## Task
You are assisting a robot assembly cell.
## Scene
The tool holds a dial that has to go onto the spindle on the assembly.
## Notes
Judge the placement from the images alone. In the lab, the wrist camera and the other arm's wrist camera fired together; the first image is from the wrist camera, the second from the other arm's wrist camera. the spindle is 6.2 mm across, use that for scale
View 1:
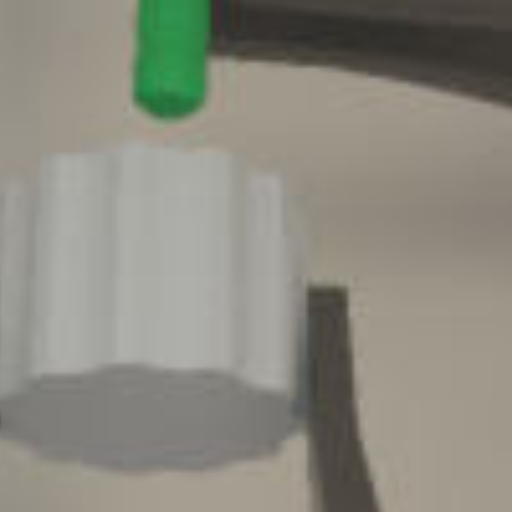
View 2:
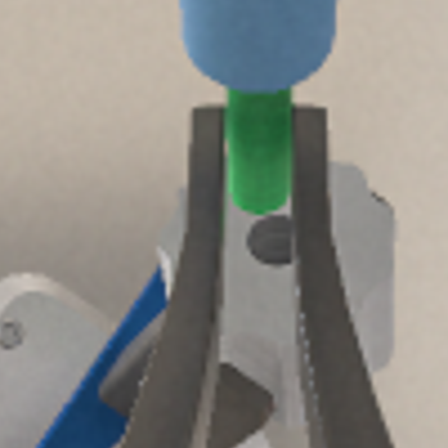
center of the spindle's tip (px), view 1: (169, 106)
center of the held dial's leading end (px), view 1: (152, 214)

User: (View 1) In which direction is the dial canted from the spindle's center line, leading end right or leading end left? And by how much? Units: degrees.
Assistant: left, 1 degree

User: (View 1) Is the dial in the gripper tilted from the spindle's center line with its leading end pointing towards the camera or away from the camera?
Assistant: towards
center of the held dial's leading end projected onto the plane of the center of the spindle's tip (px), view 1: (156, 116)
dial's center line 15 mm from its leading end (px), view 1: (148, 385)
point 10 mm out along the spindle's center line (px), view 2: (260, 243)
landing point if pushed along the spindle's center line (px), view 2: (277, 191)
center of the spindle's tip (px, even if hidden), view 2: (259, 193)
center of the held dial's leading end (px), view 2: (277, 239)
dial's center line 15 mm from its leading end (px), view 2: (283, 313)

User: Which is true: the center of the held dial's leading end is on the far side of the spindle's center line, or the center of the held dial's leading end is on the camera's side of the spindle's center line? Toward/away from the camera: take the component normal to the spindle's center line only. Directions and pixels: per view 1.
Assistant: far side

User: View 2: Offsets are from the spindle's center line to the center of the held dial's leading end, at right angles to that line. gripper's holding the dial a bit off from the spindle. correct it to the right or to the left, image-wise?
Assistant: to the left
